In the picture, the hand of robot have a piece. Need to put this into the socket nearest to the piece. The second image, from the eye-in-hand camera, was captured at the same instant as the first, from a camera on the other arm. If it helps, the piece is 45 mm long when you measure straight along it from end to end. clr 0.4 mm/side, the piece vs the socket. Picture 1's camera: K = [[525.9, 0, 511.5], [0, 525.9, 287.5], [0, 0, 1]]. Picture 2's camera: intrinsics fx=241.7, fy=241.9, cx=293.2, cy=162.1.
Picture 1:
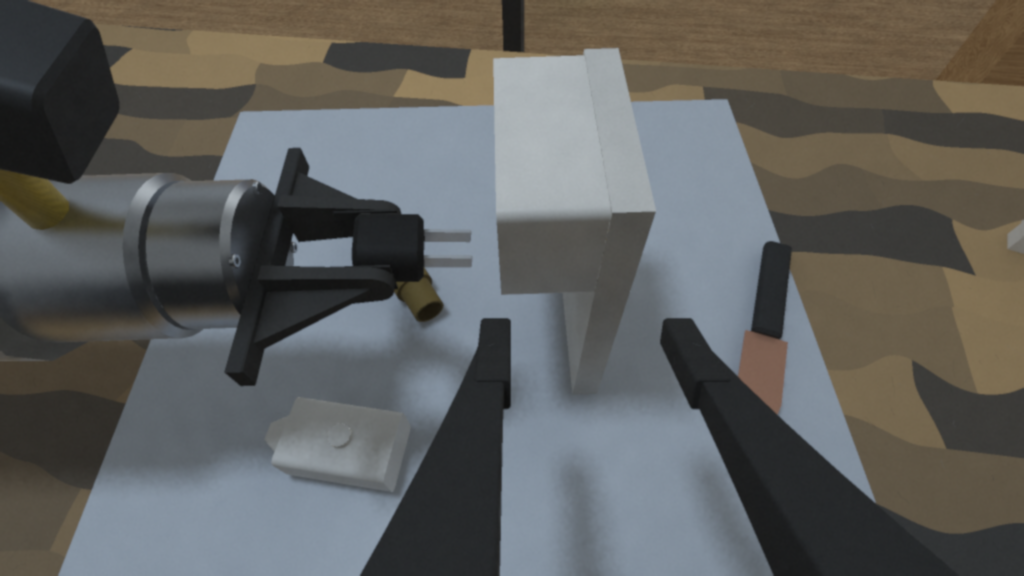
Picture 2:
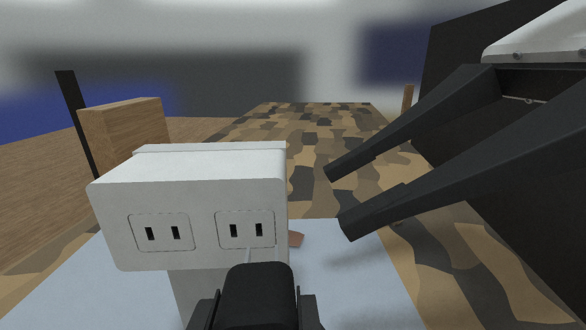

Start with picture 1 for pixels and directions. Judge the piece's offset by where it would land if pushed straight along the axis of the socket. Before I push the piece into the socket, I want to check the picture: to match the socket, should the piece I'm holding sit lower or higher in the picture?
higher
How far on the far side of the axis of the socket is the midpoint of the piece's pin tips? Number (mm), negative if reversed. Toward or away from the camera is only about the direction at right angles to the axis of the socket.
-2.9
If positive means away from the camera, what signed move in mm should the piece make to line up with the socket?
+2.9 mm
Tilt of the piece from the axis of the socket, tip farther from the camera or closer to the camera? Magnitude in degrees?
Farther, 8 deg
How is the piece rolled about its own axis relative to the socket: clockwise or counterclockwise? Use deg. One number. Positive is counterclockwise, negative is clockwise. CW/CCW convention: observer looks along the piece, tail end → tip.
0
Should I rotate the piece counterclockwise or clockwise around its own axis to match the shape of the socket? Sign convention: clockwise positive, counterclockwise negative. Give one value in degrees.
0
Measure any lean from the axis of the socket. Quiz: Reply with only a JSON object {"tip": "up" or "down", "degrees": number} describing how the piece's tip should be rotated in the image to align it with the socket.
{"tip": "up", "degrees": 3}
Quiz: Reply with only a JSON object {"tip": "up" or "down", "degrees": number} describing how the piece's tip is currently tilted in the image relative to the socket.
{"tip": "down", "degrees": 3}
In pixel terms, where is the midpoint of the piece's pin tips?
(471, 248)
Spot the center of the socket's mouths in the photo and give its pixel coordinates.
(498, 224)
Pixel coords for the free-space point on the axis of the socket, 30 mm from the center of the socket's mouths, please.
(423, 227)
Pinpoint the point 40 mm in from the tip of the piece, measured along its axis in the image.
(368, 247)
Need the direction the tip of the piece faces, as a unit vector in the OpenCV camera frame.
[0.99, 0.00, 0.14]
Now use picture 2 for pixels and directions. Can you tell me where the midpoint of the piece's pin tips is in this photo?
(262, 251)
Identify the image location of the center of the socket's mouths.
(246, 230)
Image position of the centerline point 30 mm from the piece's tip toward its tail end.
(258, 304)
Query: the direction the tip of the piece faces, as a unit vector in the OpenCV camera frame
[-0.08, -0.26, 0.96]
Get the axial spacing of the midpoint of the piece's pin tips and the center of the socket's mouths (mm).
11.0 mm
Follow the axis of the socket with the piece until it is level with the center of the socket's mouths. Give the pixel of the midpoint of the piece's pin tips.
(264, 235)
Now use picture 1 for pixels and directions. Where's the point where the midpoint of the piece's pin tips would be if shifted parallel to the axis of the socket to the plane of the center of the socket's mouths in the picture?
(499, 247)
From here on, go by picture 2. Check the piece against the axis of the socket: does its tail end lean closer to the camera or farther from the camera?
Closer
